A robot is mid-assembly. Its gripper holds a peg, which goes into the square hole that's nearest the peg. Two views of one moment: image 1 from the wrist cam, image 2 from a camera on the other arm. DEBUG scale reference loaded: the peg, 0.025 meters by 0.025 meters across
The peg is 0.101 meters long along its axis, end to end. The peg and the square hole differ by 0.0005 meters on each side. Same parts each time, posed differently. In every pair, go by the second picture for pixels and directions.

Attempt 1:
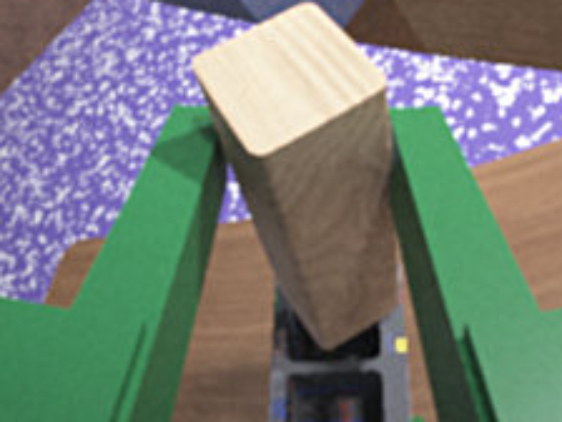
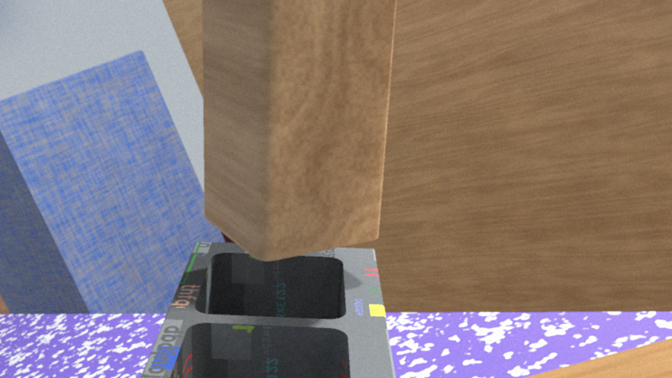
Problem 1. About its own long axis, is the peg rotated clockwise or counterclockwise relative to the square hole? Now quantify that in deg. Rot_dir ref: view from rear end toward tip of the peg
Counterclockwise, 32°
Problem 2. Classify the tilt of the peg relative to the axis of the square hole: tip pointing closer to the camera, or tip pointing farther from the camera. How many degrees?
0°
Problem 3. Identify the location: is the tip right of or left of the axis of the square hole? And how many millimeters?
Right, 2.6 mm
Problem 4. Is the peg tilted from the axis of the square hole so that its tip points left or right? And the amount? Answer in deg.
0°
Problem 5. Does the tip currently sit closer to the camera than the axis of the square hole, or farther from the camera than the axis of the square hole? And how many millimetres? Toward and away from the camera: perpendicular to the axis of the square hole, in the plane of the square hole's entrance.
Farther, 4.5 mm
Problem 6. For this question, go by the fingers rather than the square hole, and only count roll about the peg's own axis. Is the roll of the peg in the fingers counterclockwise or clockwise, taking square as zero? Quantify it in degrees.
Counterclockwise, 32°
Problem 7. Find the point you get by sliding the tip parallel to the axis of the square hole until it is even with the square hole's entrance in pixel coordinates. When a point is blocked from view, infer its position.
(288, 273)

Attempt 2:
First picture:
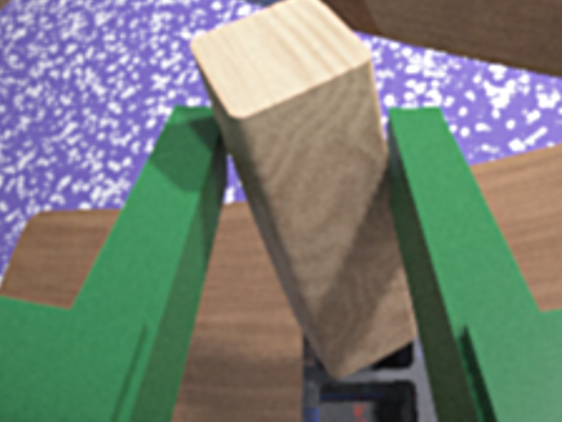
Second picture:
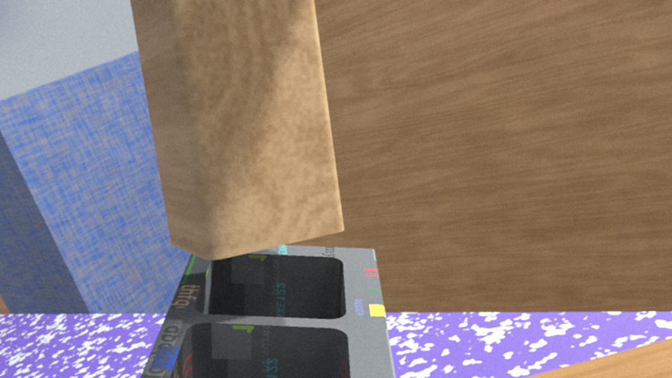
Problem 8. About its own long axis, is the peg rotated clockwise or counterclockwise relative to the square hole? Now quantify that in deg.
Counterclockwise, 27°
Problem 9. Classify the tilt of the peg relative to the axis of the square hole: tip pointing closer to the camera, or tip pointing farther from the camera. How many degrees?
Closer, 12°
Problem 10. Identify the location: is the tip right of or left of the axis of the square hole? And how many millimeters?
Left, 3.7 mm
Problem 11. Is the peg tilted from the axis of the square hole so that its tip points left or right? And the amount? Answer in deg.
Right, 9°
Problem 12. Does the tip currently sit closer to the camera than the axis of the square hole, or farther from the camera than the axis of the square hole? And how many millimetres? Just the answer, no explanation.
Closer, 1.4 mm
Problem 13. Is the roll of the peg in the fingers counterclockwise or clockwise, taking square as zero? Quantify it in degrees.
Counterclockwise, 26°
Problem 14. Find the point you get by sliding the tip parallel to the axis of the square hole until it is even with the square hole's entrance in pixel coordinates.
(253, 286)

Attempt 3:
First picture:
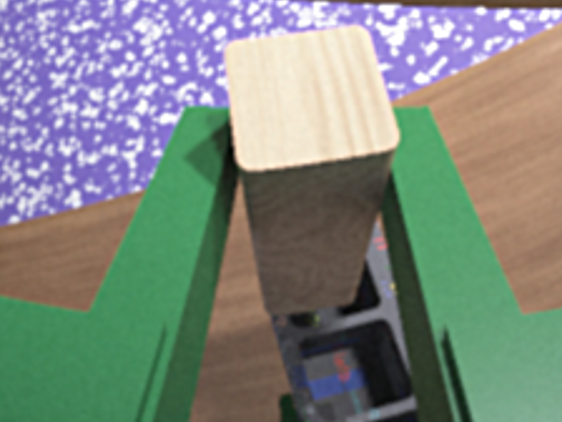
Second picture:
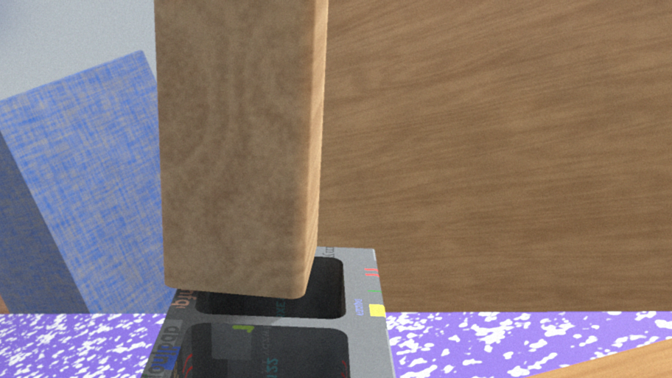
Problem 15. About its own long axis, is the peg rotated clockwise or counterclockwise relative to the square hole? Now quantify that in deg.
Clockwise, 5°
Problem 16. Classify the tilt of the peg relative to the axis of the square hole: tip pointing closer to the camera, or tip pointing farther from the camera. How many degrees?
Farther, 2°
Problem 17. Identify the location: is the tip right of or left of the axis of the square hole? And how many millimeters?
Left, 5.4 mm
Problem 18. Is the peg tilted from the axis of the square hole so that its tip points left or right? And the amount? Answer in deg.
0°
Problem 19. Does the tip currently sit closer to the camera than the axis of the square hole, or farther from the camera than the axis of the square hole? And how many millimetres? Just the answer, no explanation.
Farther, 4.2 mm
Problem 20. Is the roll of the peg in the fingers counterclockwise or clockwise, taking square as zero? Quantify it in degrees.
Counterclockwise, 10°
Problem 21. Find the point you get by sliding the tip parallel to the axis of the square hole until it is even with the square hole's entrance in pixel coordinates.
(245, 273)

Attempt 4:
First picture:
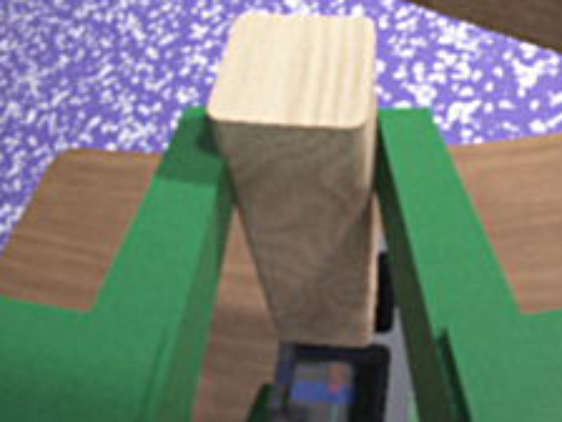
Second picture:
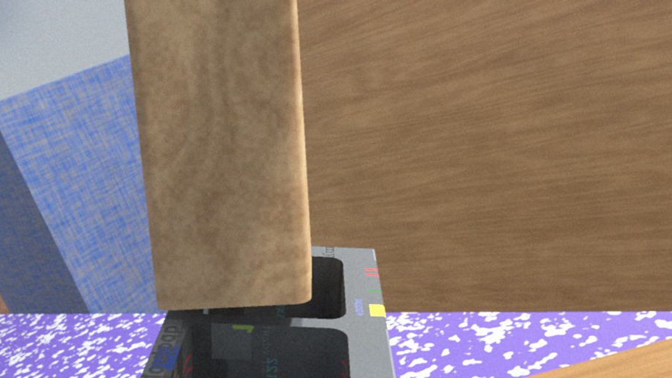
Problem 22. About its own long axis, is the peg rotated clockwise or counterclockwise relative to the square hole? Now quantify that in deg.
0°
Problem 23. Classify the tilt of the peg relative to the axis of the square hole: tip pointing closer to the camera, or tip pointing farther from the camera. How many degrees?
Closer, 7°
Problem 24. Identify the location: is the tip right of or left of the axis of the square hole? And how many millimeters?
Left, 6.1 mm
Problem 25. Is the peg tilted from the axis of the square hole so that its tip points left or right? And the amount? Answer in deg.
Right, 5°
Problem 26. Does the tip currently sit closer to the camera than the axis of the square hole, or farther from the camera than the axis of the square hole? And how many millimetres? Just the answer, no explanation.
Closer, 5.8 mm
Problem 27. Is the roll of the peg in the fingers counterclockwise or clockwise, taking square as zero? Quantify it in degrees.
Clockwise, 7°
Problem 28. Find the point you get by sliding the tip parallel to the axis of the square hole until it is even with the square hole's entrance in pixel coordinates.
(240, 296)

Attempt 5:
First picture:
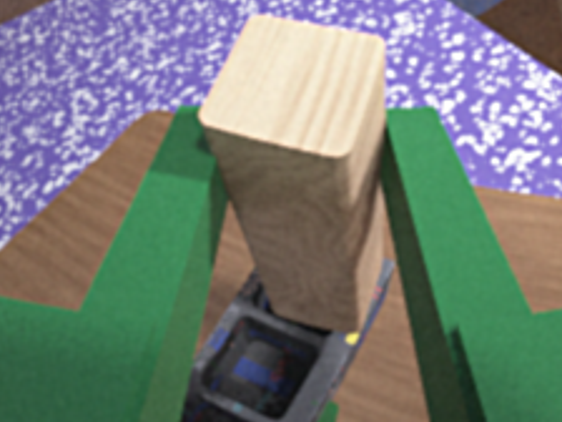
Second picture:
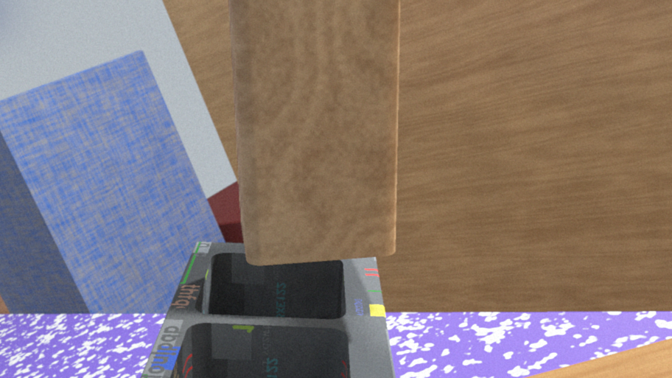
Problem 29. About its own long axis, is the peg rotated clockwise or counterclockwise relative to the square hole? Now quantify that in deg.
Counterclockwise, 9°
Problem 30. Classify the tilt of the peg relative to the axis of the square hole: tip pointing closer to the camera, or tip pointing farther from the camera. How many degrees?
0°
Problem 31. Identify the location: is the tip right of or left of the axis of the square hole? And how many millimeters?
Right, 6.8 mm
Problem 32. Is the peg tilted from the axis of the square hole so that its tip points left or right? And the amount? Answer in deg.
Right, 3°
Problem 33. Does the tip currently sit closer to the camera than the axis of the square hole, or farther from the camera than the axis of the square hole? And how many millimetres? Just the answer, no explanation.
Closer, 0.6 mm
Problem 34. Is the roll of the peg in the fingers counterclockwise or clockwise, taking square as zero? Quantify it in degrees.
Clockwise, 18°
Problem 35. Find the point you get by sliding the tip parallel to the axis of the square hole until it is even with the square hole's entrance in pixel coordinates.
(310, 285)

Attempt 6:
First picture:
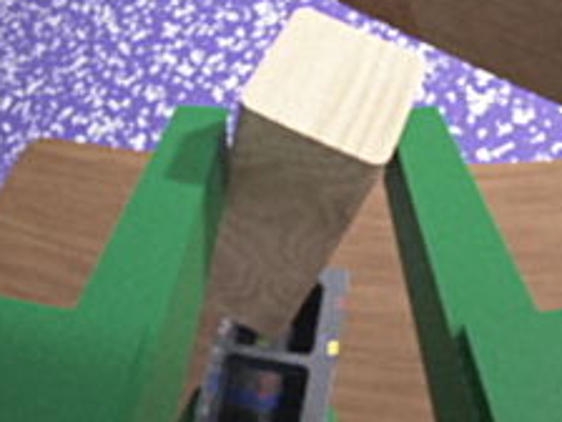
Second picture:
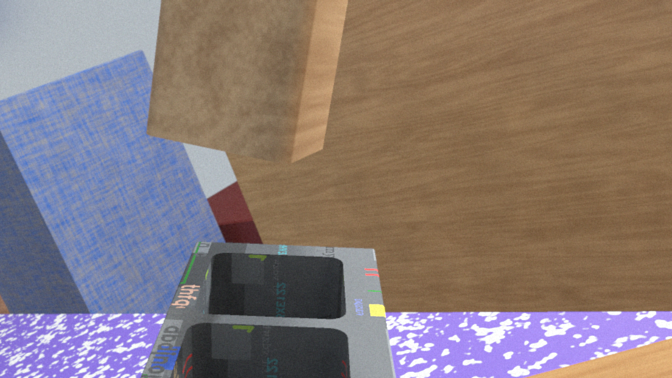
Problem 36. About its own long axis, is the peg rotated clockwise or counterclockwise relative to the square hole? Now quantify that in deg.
Clockwise, 15°
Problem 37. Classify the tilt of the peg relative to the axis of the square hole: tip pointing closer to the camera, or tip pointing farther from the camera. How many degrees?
Closer, 6°
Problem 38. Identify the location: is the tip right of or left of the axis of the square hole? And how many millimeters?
Left, 6.5 mm
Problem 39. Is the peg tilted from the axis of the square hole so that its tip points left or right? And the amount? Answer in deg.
Left, 8°
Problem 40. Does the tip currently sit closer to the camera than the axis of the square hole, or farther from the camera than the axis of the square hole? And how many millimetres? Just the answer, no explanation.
Farther, 1.4 mm
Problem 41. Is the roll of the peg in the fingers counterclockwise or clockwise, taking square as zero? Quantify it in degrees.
Clockwise, 23°
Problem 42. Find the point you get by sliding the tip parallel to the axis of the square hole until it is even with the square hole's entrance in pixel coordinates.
(238, 279)
